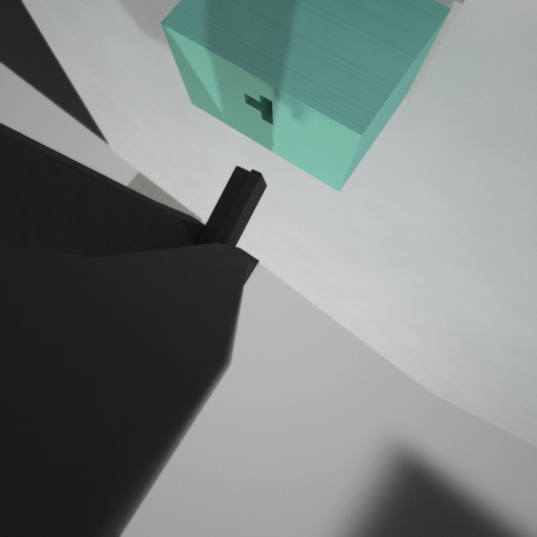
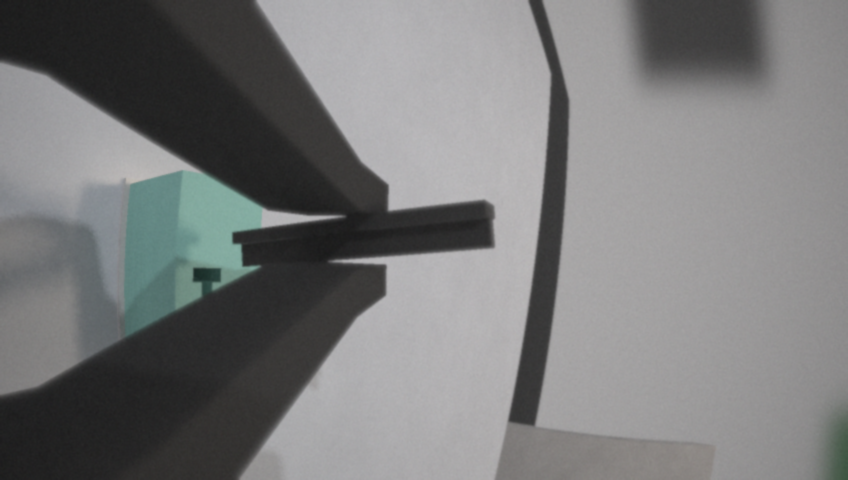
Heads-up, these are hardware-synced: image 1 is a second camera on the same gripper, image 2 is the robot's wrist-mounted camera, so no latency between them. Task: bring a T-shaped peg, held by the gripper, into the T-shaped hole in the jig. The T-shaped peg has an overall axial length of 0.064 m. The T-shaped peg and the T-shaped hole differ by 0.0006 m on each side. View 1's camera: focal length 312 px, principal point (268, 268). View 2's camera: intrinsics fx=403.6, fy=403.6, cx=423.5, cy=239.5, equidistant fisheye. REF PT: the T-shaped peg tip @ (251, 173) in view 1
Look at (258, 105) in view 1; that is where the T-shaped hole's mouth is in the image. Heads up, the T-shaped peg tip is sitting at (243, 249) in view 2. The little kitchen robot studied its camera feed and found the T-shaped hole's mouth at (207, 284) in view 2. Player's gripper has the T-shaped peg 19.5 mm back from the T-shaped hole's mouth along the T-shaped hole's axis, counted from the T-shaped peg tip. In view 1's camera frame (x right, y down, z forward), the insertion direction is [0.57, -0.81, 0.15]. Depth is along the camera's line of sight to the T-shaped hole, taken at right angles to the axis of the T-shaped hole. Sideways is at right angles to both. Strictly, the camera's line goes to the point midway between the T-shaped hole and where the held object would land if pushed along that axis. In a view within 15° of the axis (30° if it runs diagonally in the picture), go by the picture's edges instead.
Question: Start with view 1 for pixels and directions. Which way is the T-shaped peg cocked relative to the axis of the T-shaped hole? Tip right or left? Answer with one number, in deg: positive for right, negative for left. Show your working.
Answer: Tip at (251, 173)
20 mm back along its center line: (219, 235)
If it were straight, that would be at (209, 228)
The difference has a component of 12.2 px right
At about 3.63 px/mm, that's 12.2 / 3.63 = 3.4 mm
Its back end leans asin(3.4 / 20) = 10° that way, so its tip points left
=> -10

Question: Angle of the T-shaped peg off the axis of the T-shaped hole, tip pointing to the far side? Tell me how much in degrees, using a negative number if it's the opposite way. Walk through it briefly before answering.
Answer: Tip at (251, 173)
20 mm back along its center line: (219, 235)
If it were straight, that would be at (209, 228)
The difference has a component of 1.0 px to the far side
At about 0.57 px/mm, that's 1.0 / 0.57 = 1.8 mm
Its back end leans asin(1.8 / 20) = 5° that way, so its tip points to the near side
=> -5

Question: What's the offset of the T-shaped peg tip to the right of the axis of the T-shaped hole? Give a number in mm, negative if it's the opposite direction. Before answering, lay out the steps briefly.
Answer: Tip at (251, 173), T-shaped hole at (258, 105)
Gap along the axis ≈ 19.5 mm
Pushed straight in, it lands at (289, 122)
Its miss has a component of 34.9 px right
Scale that way ≈ 3.5 px/mm
Offset = 34.9 / 3.5 = 10.0 mm
=> +10.0

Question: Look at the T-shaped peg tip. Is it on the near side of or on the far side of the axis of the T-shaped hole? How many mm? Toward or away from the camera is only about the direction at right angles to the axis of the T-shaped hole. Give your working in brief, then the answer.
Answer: View 1: tip at (251, 173), T-shaped hole at (258, 105)
View 2: tip at (243, 249), T-shaped hole at (207, 284)
Let g be the gap along the axis, d the offset away from view 1's camera, and s the offset to the right in view 1
s ≈ 10.0 mm
In view 1 it looks 14.2 mm out along the axis: 0.87 g + 0.49 d - 0.03 s = 14.2
In view 2 it looks 8.0 mm out along the axis: 0.52 g + 0.83 d + 0.22 s = 8.0
Solving: g = 19.7 mm, d = -5.3 mm
=> 5.3 mm to the near side

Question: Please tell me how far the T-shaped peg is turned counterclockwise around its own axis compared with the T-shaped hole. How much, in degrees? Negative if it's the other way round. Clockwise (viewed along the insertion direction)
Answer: +2
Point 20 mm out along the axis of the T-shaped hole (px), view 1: (219, 155)
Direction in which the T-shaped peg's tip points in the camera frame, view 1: [0.46, -0.89, 0.01]
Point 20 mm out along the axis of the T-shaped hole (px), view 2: (244, 292)
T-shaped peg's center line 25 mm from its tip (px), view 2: (320, 241)
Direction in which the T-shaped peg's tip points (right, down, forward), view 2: [-0.94, 0.09, 0.33]
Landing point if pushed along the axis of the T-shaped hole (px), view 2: (207, 247)

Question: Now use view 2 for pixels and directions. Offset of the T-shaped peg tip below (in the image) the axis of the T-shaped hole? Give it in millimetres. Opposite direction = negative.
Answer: -11.1
